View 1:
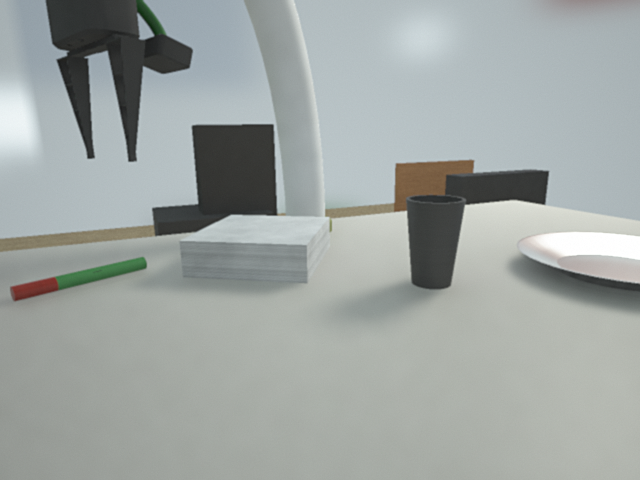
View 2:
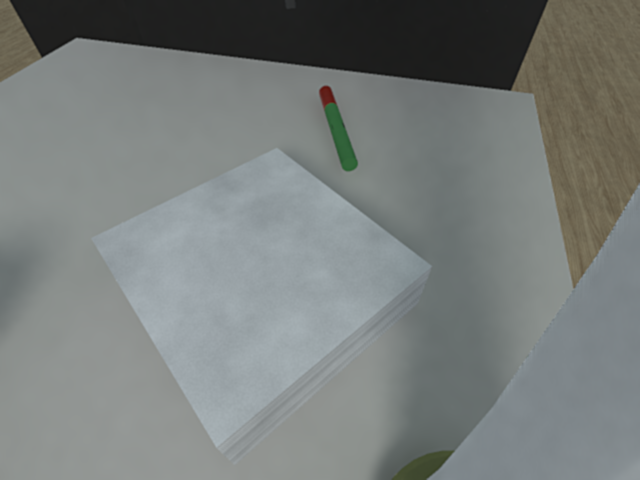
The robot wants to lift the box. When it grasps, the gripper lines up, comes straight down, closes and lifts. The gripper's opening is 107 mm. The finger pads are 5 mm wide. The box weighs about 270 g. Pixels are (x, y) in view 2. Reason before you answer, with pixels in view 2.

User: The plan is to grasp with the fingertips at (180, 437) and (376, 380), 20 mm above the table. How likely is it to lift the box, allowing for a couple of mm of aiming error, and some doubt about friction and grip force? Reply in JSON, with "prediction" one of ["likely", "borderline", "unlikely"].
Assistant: Way in: clear.
The fingers overlap it by 25 mm from their tips.
They meet a corner or a slope.
That's too steep for friction to hold.
Answer: {"prediction": "unlikely"}
